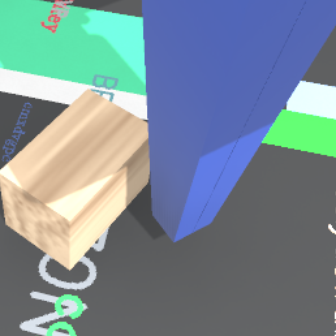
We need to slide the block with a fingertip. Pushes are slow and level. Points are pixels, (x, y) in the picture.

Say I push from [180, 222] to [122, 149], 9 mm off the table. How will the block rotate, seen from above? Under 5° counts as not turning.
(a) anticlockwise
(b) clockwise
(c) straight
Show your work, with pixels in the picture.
In the picture, it goes mostly up.
The center of mass is at [79, 177]. Projected to the push's height, it's at [79, 185].
The push's line passes right of the center of mass.
Pushing up, right of the center of mass, turns it counterclockwise.
Answer: a
